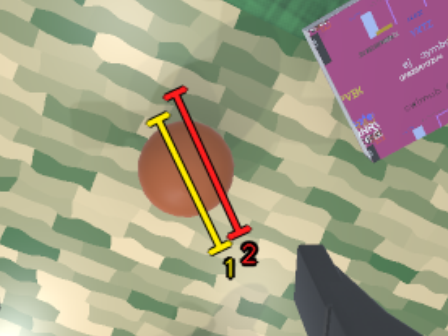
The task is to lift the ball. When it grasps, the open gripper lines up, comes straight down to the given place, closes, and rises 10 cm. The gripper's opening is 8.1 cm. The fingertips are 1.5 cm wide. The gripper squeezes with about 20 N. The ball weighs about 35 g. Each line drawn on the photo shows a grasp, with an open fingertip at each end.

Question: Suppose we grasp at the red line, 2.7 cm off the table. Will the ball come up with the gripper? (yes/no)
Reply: yes
